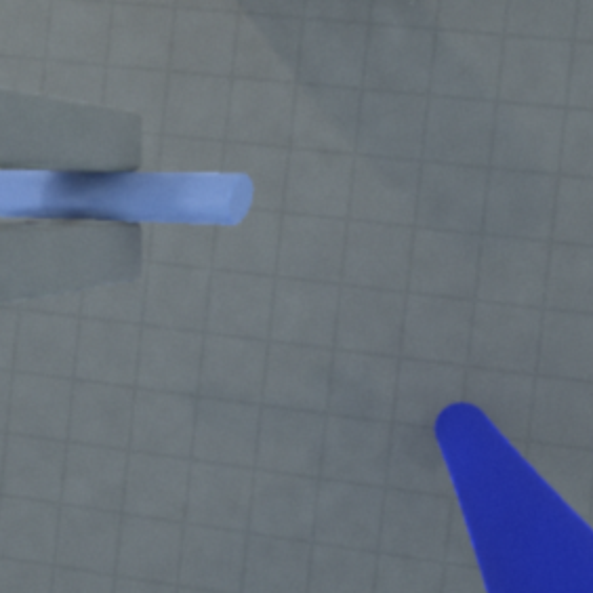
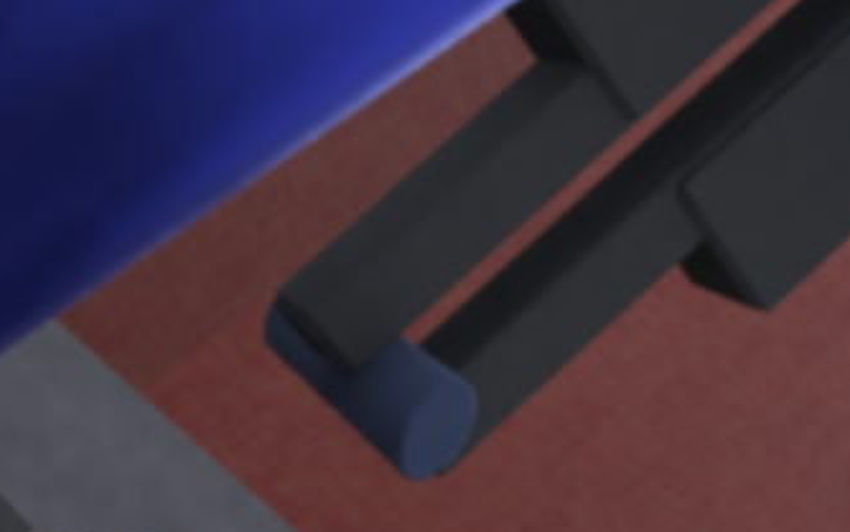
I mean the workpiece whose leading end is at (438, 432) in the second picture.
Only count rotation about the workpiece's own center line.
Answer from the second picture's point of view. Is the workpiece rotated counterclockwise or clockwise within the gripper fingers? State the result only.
counterclockwise
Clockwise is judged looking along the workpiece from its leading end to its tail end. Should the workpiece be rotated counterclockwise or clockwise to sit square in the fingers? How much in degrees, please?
clockwise, 19 degrees
